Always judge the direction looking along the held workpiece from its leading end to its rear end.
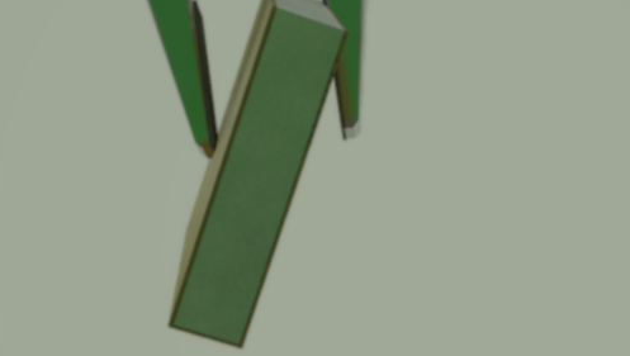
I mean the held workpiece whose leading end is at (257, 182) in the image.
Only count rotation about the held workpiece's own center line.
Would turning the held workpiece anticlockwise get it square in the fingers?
Yes
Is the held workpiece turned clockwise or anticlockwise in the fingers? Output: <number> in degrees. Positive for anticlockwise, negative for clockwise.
-27
